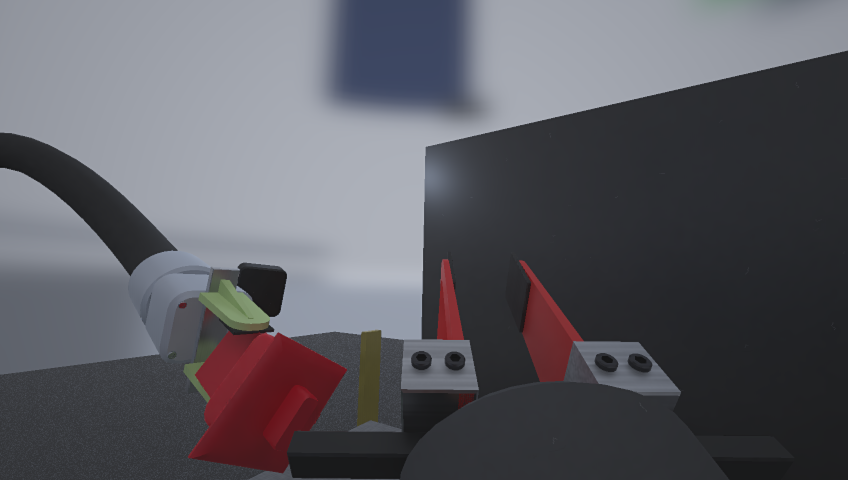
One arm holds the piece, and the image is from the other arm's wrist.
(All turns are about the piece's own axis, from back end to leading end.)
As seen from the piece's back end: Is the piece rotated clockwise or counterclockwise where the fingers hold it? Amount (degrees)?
29 degrees counterclockwise
